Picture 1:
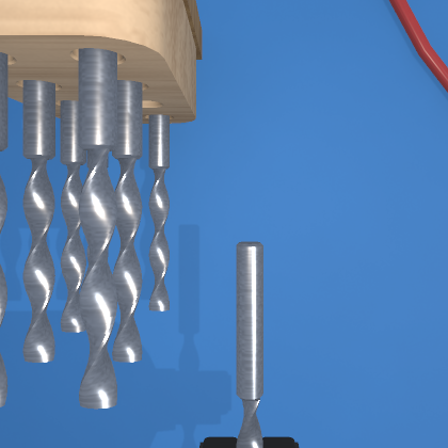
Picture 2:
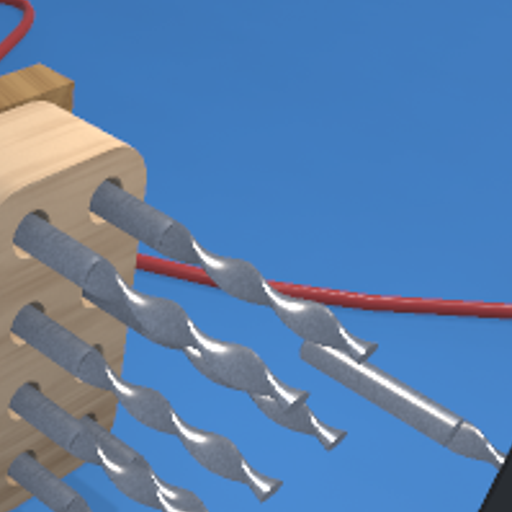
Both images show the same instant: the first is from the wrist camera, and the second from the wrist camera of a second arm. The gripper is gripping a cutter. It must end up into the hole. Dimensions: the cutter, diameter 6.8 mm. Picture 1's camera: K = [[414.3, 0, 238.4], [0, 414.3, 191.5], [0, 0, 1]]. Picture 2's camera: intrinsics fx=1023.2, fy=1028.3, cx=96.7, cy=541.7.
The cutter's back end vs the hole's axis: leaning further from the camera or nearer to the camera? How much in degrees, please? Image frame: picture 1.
0 degrees
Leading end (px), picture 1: [249, 242]
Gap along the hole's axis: 37.5 mm
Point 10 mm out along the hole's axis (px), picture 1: [146, 139]
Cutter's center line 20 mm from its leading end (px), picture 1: [249, 322]
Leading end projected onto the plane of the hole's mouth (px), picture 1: [249, 93]
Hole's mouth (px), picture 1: [146, 104]
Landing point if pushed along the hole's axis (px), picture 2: [180, 268]
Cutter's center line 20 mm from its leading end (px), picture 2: [382, 389]
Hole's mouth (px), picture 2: [89, 363]
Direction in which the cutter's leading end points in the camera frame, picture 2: [-0.71, -0.56, 0.43]
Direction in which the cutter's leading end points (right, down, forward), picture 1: [0.00, -1.00, 0.00]
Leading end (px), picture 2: [307, 344]
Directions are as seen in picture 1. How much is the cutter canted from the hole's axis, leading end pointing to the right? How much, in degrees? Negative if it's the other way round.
0
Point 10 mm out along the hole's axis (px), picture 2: [121, 384]
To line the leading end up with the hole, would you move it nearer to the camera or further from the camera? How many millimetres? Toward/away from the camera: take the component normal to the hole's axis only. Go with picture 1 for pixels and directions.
16.4 mm further
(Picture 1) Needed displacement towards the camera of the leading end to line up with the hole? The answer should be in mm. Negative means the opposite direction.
-16.4
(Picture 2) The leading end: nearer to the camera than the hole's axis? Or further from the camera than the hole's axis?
Further
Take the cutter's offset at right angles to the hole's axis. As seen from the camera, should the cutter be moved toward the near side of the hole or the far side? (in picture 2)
near
